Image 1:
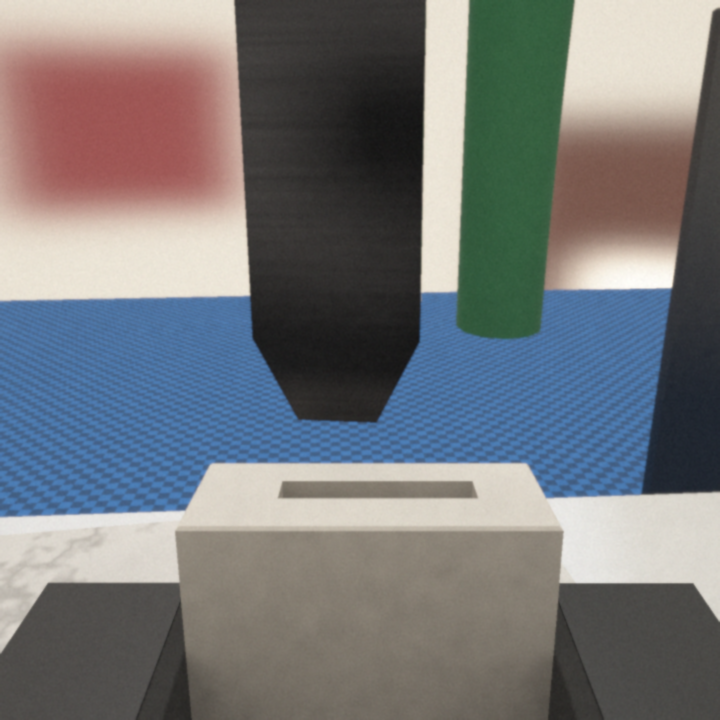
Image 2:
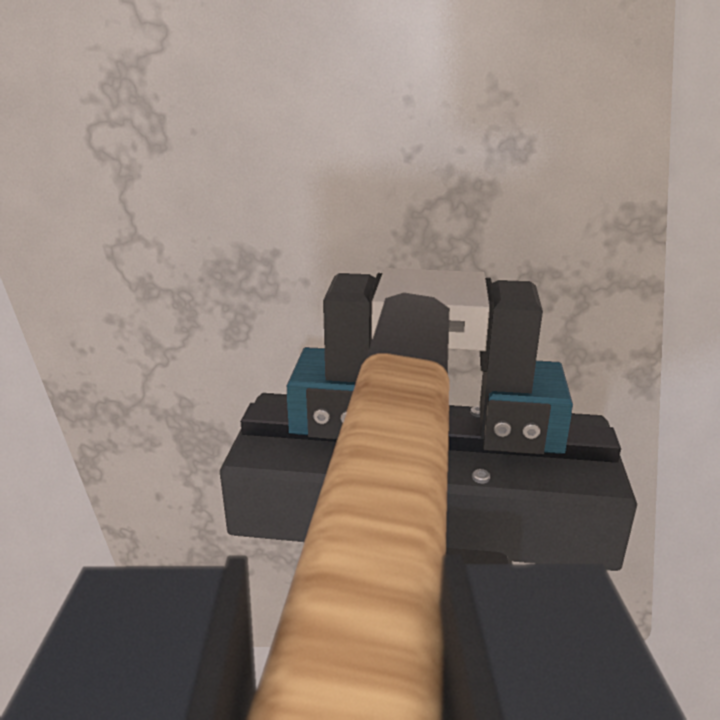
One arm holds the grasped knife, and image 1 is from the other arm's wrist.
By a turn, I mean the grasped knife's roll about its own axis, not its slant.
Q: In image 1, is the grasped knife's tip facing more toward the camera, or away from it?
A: away

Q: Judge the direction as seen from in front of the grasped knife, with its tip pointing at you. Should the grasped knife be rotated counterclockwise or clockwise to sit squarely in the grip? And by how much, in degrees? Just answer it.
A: clockwise, 6 degrees

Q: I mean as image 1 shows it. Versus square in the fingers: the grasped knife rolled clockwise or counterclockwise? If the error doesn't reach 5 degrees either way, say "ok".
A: clockwise

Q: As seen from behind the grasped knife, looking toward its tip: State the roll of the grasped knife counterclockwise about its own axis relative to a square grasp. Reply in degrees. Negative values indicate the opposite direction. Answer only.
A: -6

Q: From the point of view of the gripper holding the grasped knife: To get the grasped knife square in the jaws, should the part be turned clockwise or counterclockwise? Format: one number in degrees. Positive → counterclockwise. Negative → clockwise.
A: 6
